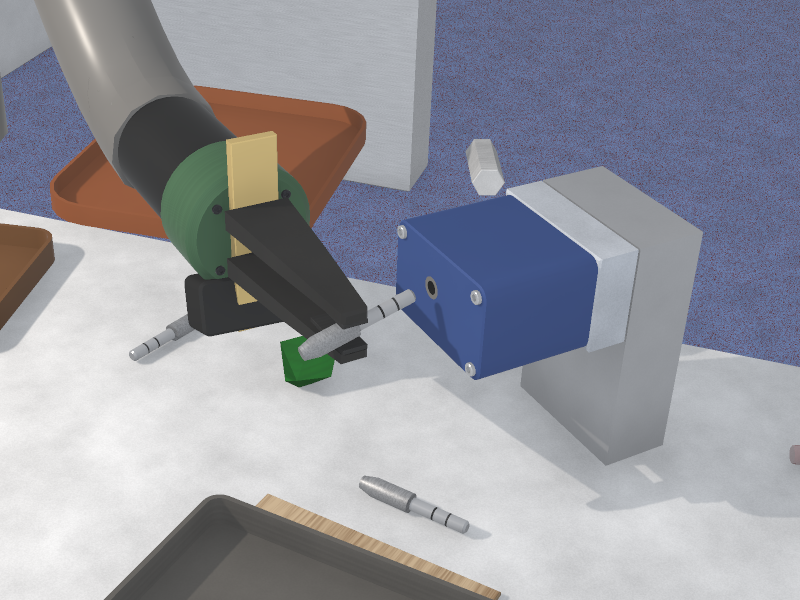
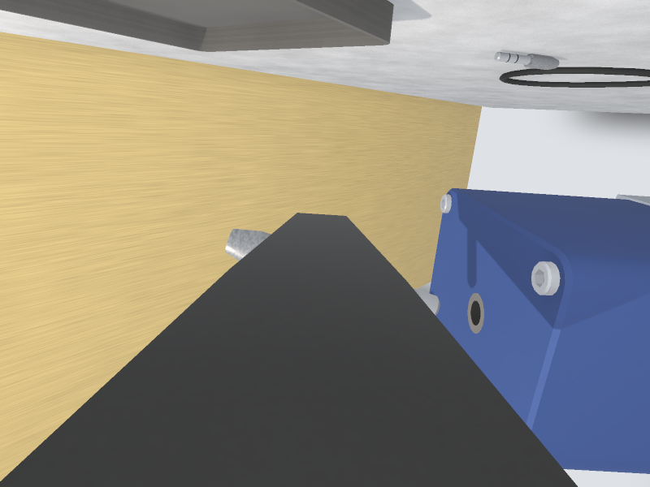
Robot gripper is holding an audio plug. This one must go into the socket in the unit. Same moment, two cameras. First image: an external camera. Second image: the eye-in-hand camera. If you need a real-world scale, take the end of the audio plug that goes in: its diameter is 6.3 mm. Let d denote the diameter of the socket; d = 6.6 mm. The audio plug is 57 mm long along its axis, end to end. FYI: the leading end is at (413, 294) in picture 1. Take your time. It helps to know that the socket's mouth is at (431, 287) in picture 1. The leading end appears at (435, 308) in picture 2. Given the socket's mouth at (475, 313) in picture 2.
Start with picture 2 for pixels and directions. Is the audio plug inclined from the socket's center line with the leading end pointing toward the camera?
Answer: No

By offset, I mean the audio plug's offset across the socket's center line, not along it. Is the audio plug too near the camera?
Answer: No

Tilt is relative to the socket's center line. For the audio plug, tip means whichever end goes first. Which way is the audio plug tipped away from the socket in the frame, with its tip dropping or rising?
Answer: dropping

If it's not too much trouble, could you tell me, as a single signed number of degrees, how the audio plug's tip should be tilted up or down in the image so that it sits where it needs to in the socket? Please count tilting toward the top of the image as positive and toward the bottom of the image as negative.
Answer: +13.9°
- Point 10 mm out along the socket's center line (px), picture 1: (412, 292)
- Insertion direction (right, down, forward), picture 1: [0.87, -0.23, 0.44]
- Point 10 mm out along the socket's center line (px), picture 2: (438, 310)
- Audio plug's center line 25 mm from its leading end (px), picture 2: (348, 279)
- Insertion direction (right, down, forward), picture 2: [1.00, 0.06, 0.01]
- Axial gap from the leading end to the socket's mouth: 10.3 mm
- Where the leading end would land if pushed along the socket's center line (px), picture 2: (473, 310)
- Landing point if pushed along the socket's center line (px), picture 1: (432, 289)

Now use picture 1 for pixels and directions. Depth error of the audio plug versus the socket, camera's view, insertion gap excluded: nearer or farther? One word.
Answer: nearer

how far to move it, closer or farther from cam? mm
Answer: farther, 1.0 mm

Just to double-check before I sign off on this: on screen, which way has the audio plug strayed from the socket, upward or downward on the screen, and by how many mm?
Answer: Downward, 0.8 mm

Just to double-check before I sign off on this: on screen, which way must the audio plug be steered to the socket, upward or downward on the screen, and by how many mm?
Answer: Upward, 0.8 mm
